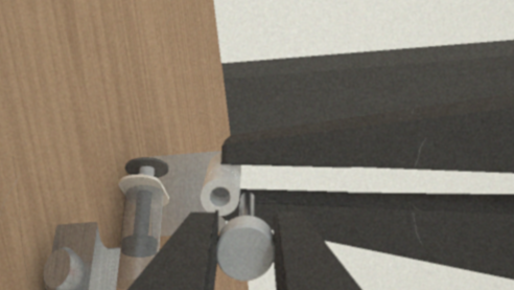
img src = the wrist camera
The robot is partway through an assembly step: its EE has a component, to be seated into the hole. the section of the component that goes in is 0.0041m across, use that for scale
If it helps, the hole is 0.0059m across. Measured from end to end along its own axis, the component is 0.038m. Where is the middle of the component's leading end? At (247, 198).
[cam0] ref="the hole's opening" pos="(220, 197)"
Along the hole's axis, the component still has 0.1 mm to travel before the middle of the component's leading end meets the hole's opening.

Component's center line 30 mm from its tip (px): (246, 240)
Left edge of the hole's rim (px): (209, 196)
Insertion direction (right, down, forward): [-0.08, -0.12, 0.99]
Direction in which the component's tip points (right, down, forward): [-0.08, -0.12, 0.99]
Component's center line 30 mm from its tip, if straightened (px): (246, 240)
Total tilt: 0 deg
